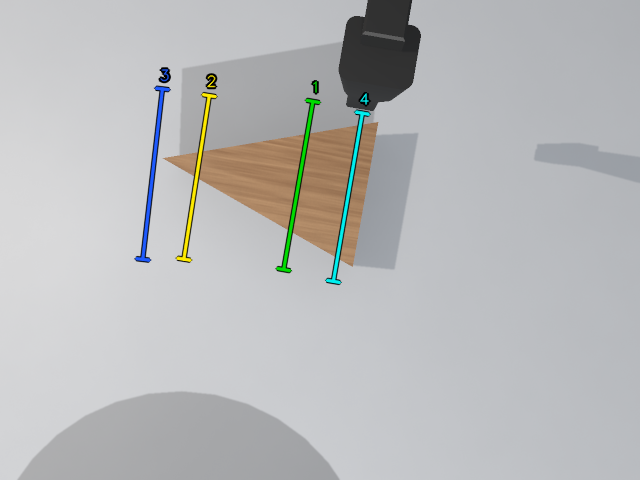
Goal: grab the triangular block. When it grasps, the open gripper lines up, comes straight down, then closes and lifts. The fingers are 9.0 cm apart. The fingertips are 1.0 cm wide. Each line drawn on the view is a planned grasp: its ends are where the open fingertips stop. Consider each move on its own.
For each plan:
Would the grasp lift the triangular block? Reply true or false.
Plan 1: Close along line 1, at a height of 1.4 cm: true
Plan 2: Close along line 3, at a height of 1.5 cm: false
